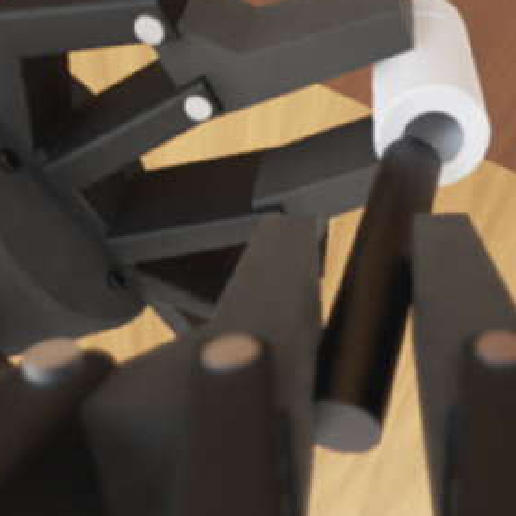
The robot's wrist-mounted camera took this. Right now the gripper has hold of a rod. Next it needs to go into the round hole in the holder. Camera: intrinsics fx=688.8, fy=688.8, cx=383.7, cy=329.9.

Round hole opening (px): (432, 140)
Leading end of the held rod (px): (411, 164)
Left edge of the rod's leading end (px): (380, 164)
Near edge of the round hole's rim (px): (429, 110)
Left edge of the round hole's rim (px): (400, 145)
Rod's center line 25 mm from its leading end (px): (384, 260)
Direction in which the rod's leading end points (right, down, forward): [0.18, -0.73, 0.66]
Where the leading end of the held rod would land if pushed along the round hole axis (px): (410, 159)

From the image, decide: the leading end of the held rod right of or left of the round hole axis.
Left

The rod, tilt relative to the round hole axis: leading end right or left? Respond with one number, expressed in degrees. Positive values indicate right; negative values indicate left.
12

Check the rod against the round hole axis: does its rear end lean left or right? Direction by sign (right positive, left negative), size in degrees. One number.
-12

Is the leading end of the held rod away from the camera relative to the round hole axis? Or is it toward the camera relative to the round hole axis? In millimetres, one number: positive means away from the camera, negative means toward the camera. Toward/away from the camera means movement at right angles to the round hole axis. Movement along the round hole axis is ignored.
3
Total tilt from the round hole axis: 12°
